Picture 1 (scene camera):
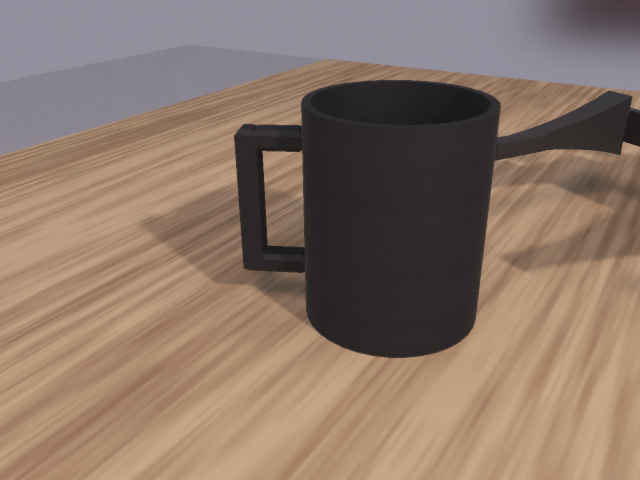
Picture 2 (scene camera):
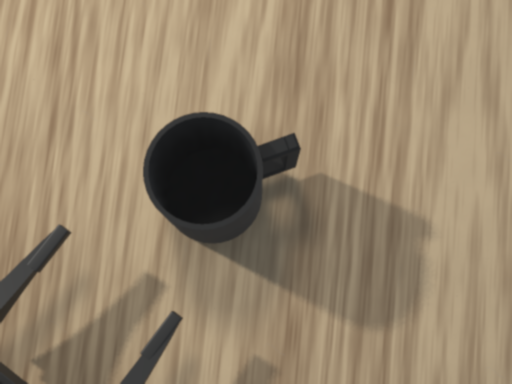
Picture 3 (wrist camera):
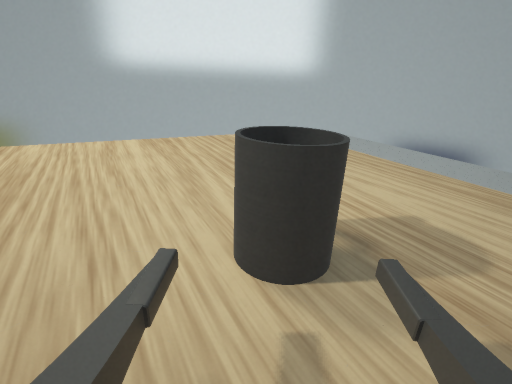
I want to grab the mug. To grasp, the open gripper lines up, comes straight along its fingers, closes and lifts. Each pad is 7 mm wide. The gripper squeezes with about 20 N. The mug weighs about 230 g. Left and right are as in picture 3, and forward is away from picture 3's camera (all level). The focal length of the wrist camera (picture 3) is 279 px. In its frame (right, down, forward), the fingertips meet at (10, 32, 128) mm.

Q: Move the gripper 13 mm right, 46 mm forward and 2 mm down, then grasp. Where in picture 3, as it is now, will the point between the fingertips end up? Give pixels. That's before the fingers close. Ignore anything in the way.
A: (292, 221)

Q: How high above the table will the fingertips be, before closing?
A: 50 mm

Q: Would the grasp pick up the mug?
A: No

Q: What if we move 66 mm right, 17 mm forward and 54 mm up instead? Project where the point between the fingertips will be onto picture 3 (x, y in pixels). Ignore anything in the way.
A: (429, 142)

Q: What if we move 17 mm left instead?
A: (239, 261)

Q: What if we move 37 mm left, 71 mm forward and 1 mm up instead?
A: (216, 198)

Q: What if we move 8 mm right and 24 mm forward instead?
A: (287, 236)
